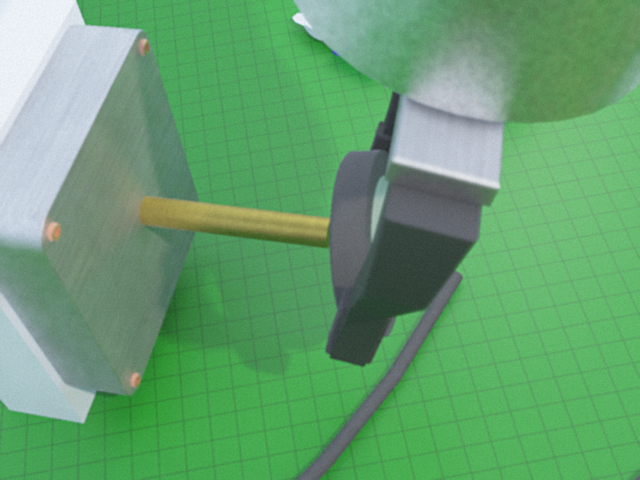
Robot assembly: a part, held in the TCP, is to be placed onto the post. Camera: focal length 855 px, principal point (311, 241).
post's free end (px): (329, 233)
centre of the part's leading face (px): (352, 243)
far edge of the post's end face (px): (332, 233)
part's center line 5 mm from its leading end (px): (370, 243)
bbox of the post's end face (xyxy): [326, 218, 332, 248]
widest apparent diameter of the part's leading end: 185 px
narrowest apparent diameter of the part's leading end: 44 px
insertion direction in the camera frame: [-0.97, -0.12, 0.20]
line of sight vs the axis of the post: 79.7 degrees
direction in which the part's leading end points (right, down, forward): [-0.96, 0.01, 0.28]
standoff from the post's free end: 8 mm
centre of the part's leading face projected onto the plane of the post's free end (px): (324, 240)

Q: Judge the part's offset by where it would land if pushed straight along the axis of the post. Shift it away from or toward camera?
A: Away

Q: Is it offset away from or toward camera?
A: Toward

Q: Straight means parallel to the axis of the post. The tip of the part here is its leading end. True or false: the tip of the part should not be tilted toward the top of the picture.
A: False

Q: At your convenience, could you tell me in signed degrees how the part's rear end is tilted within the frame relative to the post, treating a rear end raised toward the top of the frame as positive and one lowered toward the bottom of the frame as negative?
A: +7.8°

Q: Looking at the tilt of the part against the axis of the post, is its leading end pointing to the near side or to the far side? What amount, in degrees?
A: far side, 4.9 degrees
